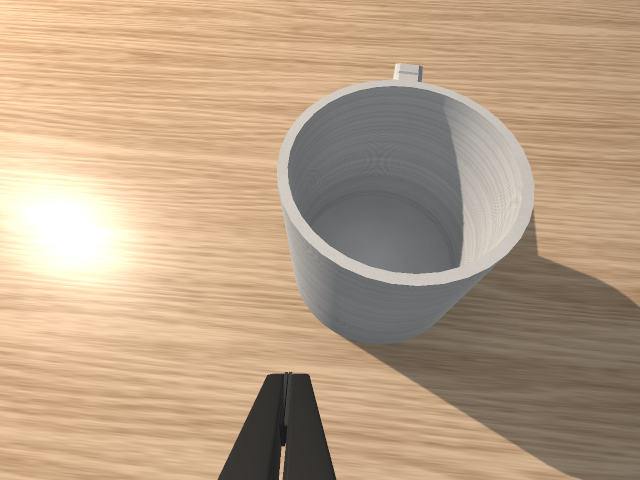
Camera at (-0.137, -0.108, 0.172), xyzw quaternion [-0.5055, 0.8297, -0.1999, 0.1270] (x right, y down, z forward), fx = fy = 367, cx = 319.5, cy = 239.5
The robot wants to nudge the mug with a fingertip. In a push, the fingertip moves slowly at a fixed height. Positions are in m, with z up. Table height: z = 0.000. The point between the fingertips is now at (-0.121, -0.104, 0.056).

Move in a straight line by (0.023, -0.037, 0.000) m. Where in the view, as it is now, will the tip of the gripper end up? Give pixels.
(359, 264)

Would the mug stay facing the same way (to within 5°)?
Yes

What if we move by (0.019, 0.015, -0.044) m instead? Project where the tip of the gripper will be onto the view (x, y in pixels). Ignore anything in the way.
(246, 367)

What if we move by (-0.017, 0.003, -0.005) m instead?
(305, 445)

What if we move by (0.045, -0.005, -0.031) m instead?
(261, 284)

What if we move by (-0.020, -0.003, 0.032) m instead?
(329, 449)
